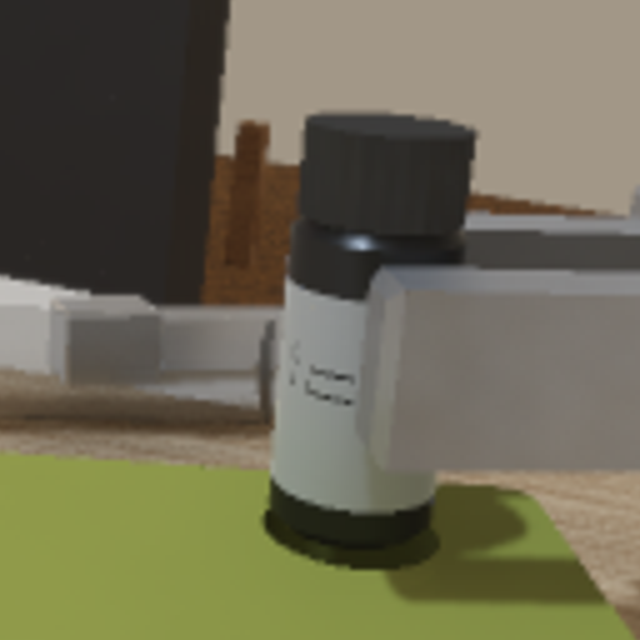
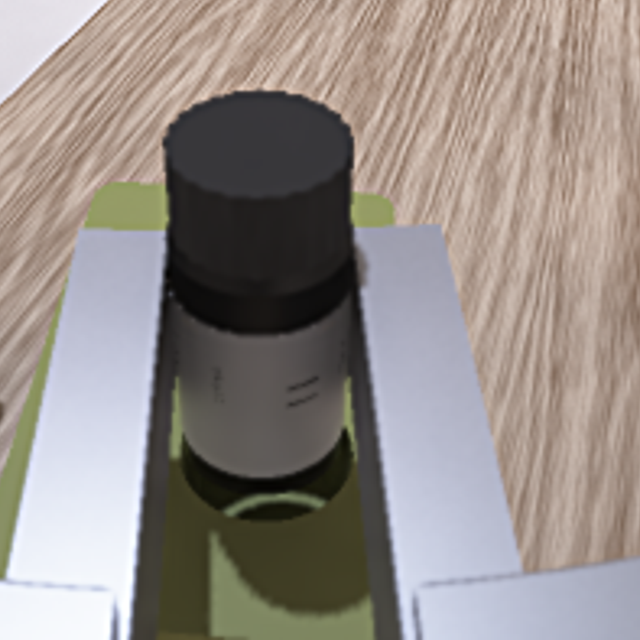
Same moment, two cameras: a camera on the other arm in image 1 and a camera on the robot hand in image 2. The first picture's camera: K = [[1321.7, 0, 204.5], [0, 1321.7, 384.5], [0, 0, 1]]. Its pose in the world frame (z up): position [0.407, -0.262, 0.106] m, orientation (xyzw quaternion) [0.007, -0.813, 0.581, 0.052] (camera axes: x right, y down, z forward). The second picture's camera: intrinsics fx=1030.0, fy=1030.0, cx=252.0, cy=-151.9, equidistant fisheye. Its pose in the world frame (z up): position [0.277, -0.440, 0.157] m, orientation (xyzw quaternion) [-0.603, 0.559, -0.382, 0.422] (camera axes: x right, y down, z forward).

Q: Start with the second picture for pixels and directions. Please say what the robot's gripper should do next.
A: It's lined up and straight, so slide it straight in.
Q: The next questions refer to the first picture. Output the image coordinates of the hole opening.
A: [350, 529]
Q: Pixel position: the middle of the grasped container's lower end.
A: [348, 520]
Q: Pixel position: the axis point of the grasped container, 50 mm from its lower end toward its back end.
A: [385, 170]
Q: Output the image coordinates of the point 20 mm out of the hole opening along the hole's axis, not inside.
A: [369, 398]
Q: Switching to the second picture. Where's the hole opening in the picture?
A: [266, 452]
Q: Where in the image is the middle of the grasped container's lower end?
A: [262, 442]
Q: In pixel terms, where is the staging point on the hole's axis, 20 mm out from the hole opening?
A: [266, 368]
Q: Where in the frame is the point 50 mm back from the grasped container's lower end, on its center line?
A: [259, 180]
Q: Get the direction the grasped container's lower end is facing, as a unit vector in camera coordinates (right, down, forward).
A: [0.01, 0.95, 0.32]
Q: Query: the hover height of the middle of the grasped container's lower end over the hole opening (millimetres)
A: 2 mm
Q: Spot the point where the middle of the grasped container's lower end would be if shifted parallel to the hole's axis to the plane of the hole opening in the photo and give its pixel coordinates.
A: [262, 448]
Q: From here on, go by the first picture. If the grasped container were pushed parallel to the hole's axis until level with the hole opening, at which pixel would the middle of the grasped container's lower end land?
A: [346, 530]
